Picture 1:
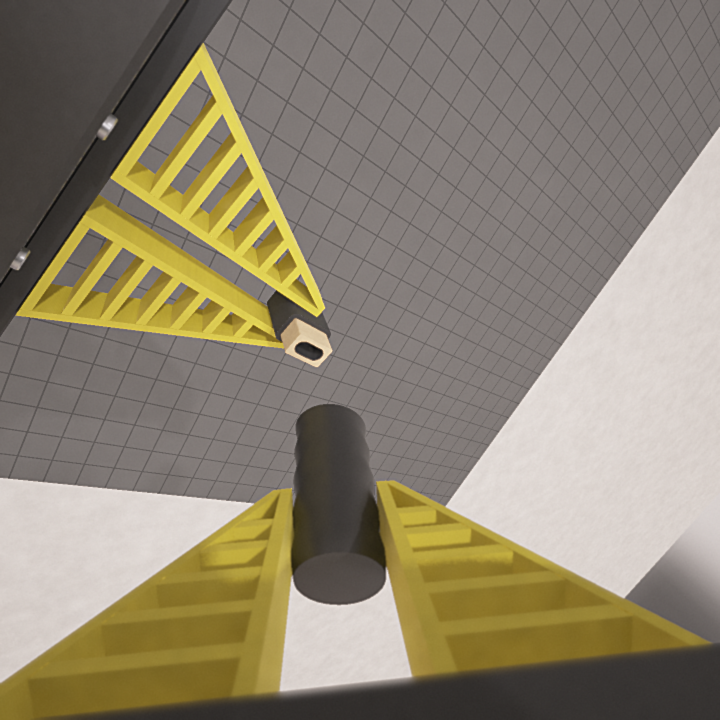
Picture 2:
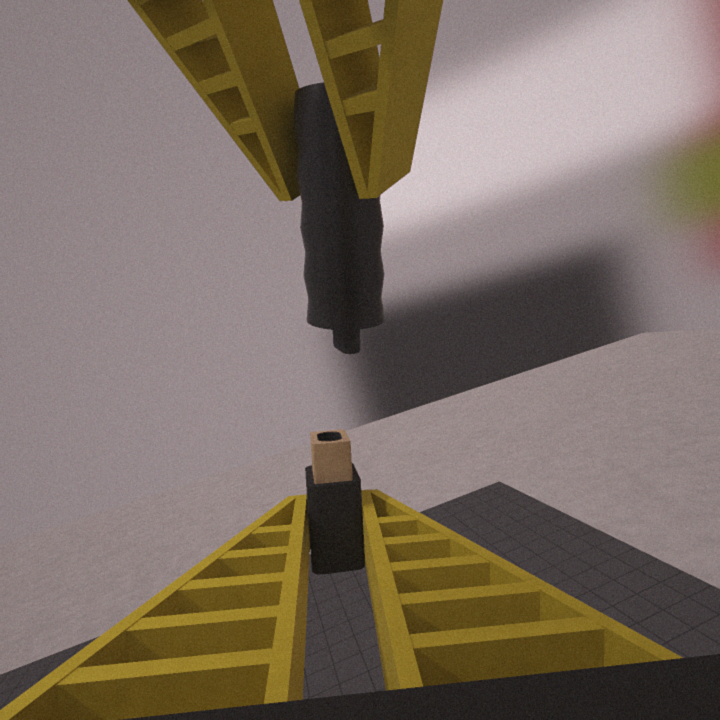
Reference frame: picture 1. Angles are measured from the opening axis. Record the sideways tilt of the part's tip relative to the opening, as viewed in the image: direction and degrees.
Right, 9.0°
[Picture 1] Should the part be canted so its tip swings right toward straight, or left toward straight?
Left
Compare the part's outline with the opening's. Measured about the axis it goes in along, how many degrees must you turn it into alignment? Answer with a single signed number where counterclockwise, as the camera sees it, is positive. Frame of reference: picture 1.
-15.9 degrees
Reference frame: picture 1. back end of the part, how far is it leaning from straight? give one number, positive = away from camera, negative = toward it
-13.4°
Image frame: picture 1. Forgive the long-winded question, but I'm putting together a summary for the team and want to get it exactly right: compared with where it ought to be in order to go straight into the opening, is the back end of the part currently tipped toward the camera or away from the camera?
Toward
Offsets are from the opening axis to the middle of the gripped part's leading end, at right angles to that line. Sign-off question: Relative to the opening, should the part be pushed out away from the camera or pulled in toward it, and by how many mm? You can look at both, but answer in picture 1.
In toward the camera, 8.5 mm
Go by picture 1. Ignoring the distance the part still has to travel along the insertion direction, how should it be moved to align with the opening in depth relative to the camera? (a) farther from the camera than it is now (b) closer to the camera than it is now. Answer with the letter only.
b
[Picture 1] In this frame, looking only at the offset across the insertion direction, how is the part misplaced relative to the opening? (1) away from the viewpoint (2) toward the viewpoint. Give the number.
1
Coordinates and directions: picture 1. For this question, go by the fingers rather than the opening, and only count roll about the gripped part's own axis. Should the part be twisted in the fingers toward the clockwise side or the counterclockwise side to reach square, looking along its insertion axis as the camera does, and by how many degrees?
the counterclockwise side, 25.8 degrees
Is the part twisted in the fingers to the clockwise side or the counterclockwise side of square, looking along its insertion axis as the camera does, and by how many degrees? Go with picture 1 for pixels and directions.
the clockwise side, 25.8 degrees
